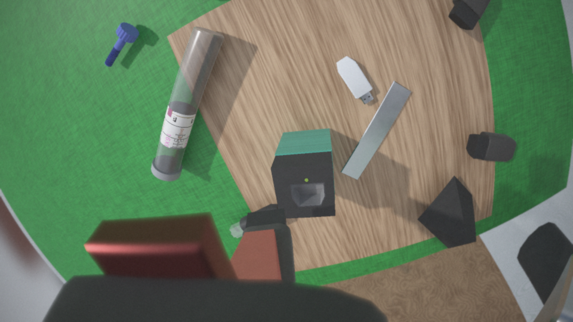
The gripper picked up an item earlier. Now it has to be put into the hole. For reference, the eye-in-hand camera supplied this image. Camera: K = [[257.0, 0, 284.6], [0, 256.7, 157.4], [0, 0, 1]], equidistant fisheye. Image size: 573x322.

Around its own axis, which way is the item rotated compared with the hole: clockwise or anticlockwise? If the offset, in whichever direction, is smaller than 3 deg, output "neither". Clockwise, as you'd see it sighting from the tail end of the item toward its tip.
neither
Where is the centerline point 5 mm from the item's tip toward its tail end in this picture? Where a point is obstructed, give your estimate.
[268, 228]
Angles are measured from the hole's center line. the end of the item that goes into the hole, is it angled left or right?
left
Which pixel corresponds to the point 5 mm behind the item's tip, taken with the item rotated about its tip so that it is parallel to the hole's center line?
[266, 227]
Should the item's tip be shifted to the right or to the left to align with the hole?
right
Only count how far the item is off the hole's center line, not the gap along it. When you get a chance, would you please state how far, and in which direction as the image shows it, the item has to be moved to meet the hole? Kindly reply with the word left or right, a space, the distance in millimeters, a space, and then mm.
right 18.5 mm
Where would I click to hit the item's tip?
[268, 221]
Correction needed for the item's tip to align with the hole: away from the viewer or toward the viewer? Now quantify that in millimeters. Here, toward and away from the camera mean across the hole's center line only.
3.7 mm toward
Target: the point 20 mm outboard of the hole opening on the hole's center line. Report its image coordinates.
[306, 216]
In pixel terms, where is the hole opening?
[308, 195]
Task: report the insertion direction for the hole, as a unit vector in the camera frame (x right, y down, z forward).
[0.12, -0.42, 0.90]
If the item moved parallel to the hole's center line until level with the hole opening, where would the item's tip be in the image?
[275, 194]
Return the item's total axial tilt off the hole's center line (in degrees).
9
